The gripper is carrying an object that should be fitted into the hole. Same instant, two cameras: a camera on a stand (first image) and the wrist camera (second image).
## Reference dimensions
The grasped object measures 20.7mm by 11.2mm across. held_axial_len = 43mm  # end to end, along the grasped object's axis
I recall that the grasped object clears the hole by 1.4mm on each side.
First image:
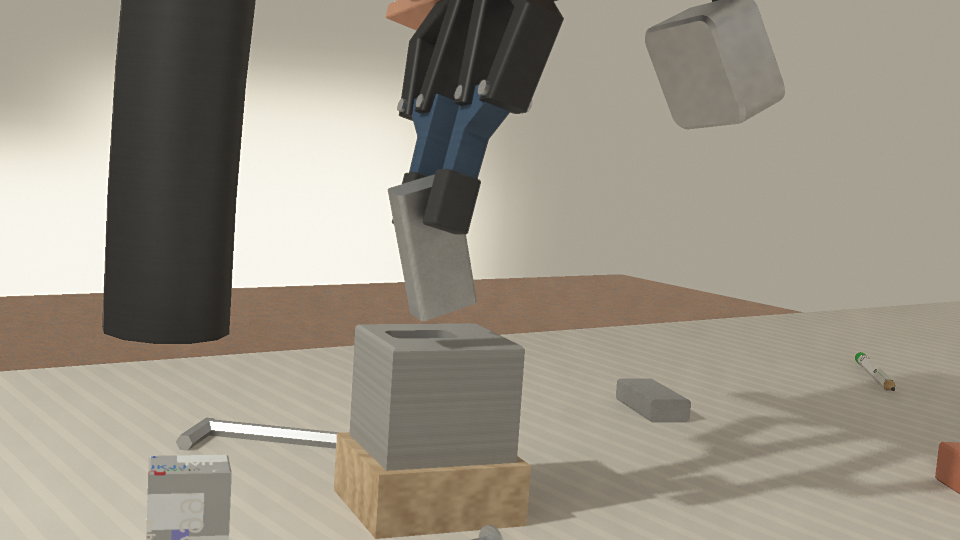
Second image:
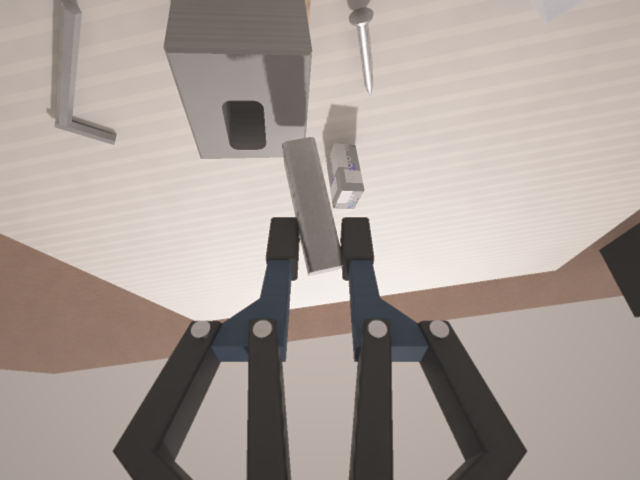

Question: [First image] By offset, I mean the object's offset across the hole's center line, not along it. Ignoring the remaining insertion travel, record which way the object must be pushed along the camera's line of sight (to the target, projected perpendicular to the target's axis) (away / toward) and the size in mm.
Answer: Away, 17 mm
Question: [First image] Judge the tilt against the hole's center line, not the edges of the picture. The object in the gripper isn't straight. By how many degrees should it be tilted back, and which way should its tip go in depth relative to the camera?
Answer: 14°, tip toward the camera
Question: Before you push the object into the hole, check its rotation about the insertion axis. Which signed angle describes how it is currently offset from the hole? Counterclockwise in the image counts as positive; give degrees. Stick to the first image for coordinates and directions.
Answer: +4°
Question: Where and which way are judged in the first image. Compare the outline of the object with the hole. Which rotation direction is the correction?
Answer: Clockwise
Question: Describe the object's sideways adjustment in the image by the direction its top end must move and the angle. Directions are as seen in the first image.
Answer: Right, 13°
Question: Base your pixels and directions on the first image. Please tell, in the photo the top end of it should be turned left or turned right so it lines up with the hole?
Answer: right
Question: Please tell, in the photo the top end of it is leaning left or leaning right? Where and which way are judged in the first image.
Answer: left
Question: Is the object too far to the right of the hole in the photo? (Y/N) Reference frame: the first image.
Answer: Y
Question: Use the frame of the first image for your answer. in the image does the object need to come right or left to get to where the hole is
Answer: left
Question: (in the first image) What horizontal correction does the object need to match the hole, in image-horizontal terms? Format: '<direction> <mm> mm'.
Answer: left 7 mm
